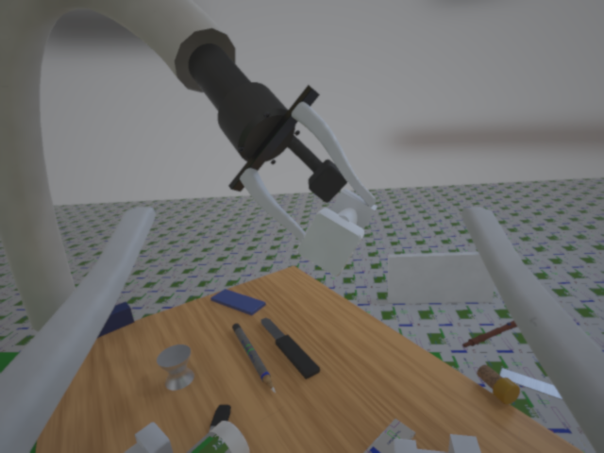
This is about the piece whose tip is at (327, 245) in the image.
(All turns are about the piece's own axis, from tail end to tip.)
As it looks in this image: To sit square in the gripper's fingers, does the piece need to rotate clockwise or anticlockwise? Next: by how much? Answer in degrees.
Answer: 14.6 degrees clockwise
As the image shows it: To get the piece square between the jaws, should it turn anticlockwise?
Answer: no
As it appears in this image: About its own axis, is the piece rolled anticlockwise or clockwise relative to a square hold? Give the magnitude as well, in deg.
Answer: 14.6 degrees anticlockwise
